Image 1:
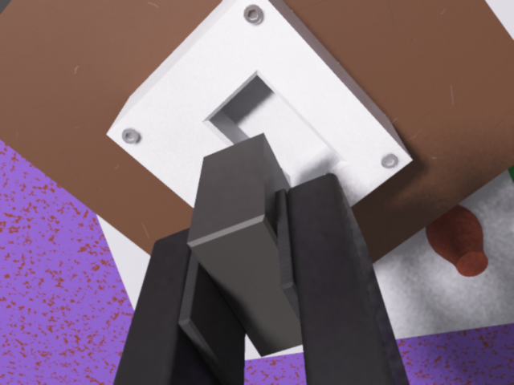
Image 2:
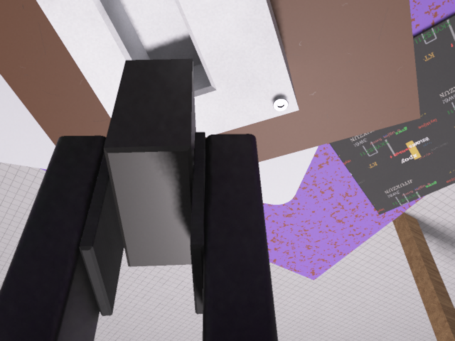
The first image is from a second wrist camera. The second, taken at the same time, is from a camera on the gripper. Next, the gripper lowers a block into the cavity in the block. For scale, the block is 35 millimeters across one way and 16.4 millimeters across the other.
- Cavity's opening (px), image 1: (276, 142)
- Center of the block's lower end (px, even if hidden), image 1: (262, 198)
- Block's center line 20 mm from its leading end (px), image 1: (262, 244)
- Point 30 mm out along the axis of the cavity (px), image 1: (279, 187)
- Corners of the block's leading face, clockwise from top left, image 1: (207, 156), (262, 134), (312, 235), (262, 253)
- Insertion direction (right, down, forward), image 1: [0.00, -0.49, 0.87]
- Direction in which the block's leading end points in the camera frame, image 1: [0.01, -0.52, 0.85]
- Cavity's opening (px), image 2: (159, 47)
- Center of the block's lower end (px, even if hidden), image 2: (165, 117)
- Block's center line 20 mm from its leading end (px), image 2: (160, 164)
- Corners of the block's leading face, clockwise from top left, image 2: (129, 61), (189, 60), (195, 164), (144, 166)
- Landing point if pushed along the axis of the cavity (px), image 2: (173, 53)
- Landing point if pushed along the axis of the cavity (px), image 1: (261, 143)

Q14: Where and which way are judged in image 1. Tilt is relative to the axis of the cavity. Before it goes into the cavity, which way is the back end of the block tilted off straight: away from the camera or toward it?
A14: The back end is tilted 3° away from the camera.

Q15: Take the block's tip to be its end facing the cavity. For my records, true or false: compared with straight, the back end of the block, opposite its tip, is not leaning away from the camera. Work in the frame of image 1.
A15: False

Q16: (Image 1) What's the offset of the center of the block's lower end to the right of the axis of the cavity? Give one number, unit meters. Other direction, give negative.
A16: -0.005

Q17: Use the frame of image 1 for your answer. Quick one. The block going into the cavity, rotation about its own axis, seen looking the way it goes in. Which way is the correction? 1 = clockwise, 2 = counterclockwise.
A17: 2
